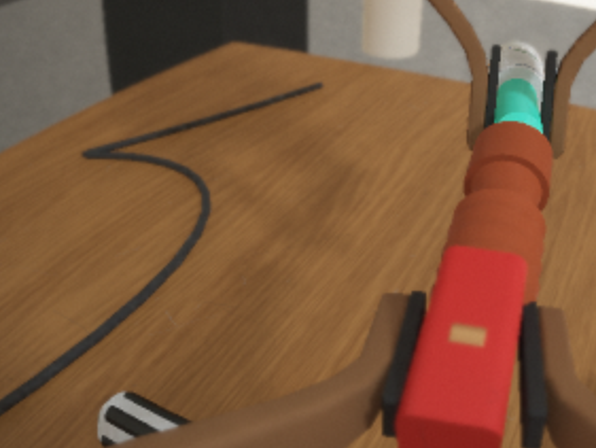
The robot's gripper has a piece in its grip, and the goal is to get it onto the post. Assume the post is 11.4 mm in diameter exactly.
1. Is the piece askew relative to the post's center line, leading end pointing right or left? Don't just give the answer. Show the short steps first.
Leading end at [513, 154]
50 mm back along its center line: [474, 345]
If it were straight, that would be at [515, 291]
The difference has a component of 43.7 px left
At about 7.26 px/mm, that's 43.7 / 7.26 = 6.0 mm
Its back end leans asin(6.0 / 50) = 7° that way, so its leading end points right
So: Right

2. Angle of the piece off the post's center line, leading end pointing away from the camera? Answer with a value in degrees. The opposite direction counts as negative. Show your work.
If it were straight, the piece would be seen about 21° from end-on
It's seen about 34° from end-on
Its back end leans 34 - 21 = 13° away from the camera, so its leading end points toward the camera
So: -13

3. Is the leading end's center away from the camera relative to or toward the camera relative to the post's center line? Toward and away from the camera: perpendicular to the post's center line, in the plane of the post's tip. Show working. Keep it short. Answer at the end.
Leading end at [513, 154], post at [518, 138]
Gap along the axis ≈ 13.7 mm
Pushed straight on, it lands at [512, 132]
Its miss has a component of 6.0 px toward the camera
Scale that way ≈ 4.18 px/mm
Offset = 6.0 / 4.18 = 1.4 mm
So: Toward

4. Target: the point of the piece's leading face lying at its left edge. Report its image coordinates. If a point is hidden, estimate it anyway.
[473, 153]

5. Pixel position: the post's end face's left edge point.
[502, 139]

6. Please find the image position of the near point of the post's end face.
[517, 123]

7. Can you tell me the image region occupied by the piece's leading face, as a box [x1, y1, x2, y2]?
[473, 120, 552, 187]
